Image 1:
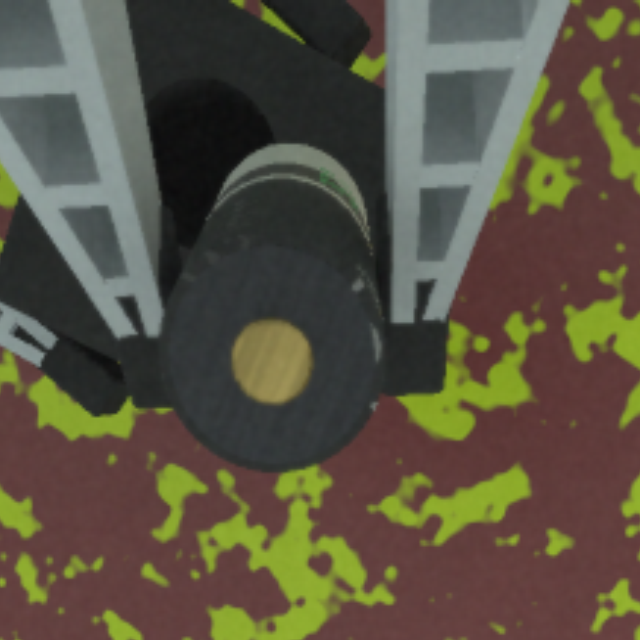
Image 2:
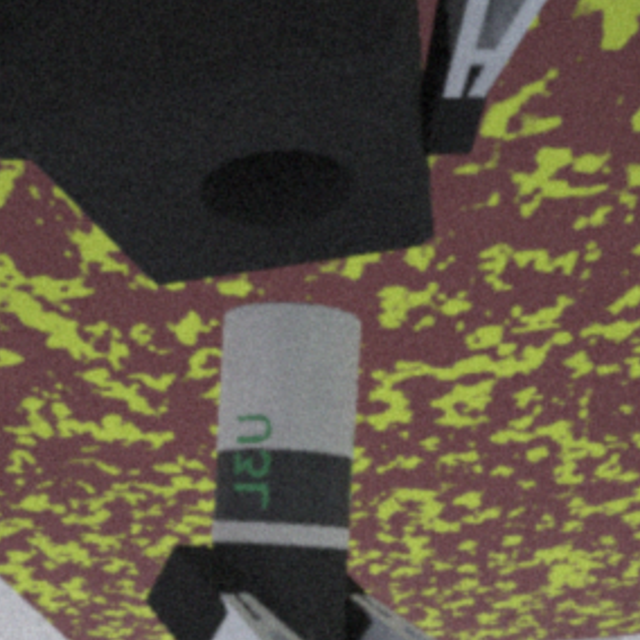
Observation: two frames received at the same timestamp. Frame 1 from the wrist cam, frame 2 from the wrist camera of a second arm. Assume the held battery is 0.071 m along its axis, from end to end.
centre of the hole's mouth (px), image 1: (203, 166)
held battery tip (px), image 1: (290, 231)
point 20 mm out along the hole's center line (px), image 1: (188, 160)
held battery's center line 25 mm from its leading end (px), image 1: (285, 266)
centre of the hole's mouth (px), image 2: (276, 191)
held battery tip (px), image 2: (292, 318)
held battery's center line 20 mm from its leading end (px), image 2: (285, 449)
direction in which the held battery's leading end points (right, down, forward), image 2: [0.06, -1.00, -0.01]
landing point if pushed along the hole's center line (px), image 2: (288, 237)
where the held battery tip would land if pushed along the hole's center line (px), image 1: (294, 231)
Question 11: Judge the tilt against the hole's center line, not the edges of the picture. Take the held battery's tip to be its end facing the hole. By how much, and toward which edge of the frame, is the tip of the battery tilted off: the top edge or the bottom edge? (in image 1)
8.3° toward the top edge
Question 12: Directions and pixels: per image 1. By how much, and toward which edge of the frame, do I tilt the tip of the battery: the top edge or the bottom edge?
8.3° toward the bottom edge
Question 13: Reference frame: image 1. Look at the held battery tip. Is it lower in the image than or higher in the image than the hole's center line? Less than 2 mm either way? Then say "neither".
lower
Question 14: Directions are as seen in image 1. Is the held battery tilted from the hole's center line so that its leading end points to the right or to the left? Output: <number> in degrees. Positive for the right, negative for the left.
-0.6
